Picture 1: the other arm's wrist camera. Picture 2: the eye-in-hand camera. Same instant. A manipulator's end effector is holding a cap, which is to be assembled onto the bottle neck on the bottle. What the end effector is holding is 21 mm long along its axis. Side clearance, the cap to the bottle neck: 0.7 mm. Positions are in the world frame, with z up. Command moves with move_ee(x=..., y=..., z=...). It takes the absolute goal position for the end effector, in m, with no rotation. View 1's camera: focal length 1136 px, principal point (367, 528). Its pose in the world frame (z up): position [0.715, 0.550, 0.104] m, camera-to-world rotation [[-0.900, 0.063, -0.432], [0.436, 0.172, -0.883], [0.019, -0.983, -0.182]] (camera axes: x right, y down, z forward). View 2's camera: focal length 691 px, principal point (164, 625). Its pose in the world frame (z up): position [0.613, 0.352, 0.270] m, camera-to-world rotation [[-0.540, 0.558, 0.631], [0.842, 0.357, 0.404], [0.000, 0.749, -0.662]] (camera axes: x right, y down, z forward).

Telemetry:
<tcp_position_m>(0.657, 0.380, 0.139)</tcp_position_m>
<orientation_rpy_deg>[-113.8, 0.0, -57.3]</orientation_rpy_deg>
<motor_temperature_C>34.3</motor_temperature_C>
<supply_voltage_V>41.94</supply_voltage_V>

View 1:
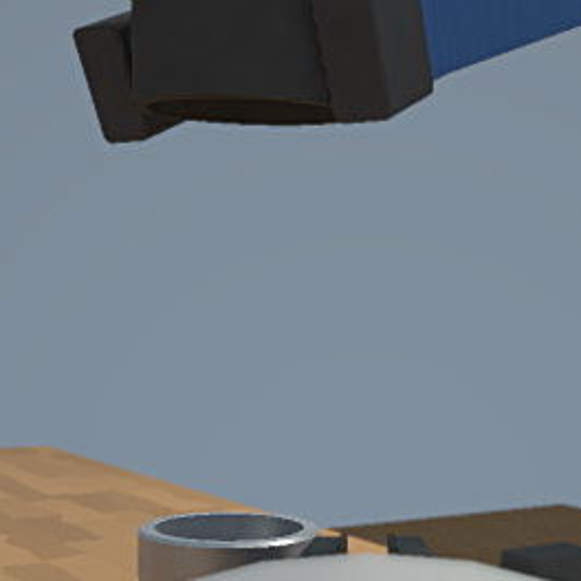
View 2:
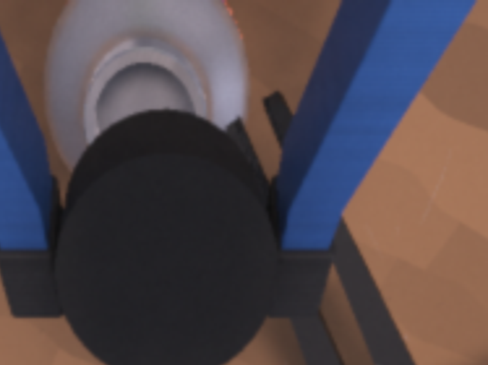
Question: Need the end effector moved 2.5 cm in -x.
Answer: move_ee(x=0.632, y=0.380, z=0.139)

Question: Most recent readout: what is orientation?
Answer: [-113.8, 0.0, -57.3]
